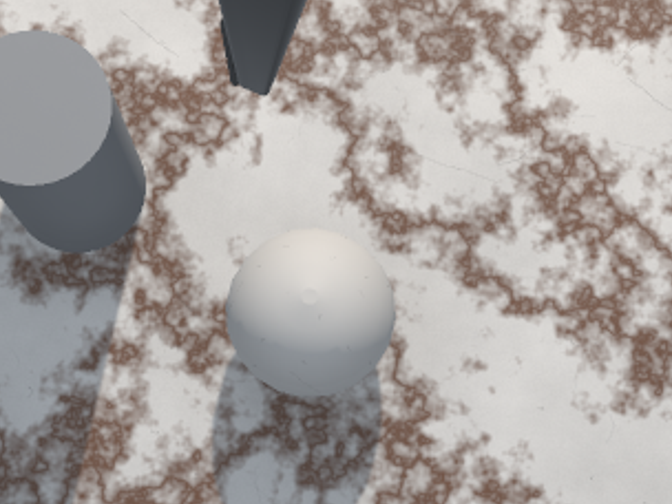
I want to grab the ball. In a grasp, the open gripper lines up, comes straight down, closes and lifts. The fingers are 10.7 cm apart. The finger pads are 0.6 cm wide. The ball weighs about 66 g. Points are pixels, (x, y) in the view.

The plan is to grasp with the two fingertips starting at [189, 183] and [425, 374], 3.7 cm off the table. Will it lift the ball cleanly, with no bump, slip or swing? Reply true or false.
true
